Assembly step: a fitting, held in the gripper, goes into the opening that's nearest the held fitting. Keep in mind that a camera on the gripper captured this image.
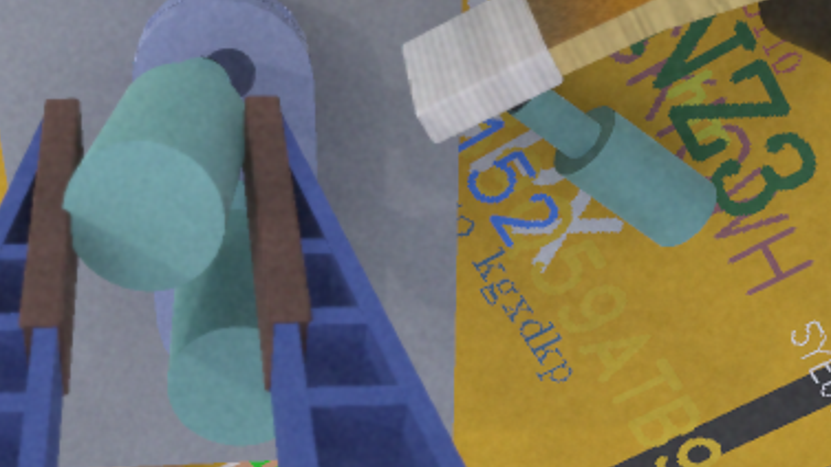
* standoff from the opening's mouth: 1.8 mm
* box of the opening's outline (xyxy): [200, 48, 255, 100]
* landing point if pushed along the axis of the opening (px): [204, 74]
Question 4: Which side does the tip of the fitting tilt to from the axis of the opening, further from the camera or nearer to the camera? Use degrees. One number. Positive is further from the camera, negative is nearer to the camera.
+5
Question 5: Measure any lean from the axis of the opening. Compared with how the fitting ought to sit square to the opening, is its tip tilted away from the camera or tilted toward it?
Away from the camera
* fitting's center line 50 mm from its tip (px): [152, 197]
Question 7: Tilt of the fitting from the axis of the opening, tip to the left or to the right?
right
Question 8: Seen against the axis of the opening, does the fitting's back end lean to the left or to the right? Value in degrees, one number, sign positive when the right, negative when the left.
-6
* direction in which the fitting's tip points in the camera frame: [0.14, -0.36, 0.92]
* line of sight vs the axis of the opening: 21°
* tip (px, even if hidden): [203, 79]
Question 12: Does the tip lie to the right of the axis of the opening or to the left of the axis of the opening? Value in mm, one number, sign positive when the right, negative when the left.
-3.9
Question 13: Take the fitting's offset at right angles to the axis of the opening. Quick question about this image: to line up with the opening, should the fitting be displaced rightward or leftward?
It should be displaced rightward.
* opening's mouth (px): [228, 74]
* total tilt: 8°
